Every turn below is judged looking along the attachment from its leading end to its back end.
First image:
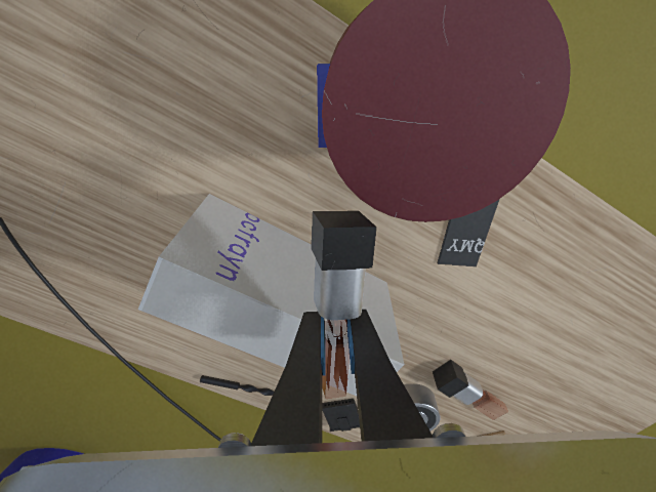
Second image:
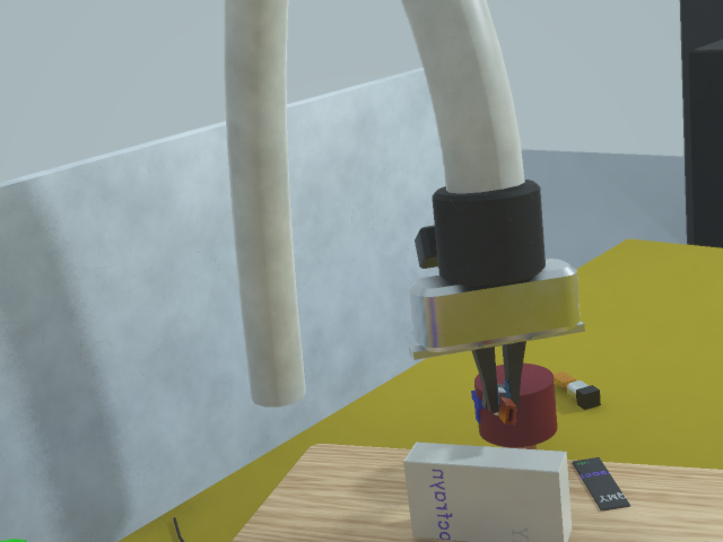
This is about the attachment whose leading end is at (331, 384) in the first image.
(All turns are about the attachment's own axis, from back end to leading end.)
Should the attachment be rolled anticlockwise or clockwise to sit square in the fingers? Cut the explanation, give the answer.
Anticlockwise

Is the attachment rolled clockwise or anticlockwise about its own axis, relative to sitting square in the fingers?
Clockwise
